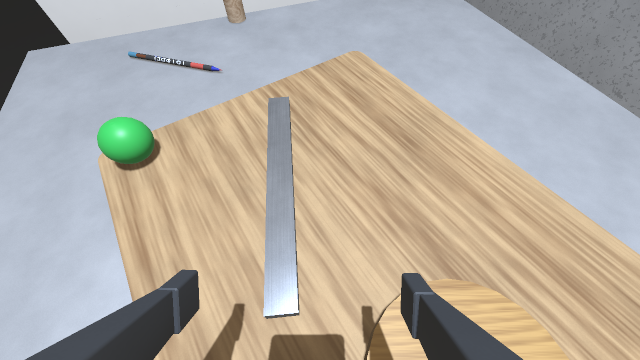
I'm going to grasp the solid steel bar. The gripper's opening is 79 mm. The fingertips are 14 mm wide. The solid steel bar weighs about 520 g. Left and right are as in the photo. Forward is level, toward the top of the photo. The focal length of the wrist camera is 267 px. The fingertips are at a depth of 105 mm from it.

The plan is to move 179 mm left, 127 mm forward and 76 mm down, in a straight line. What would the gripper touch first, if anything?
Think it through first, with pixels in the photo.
Path of the gripper's tip: (299, 291) to (113, 160)
Height above the table: 102 mm to 26 mm
Nothing is in the way.
Answer: Nothing
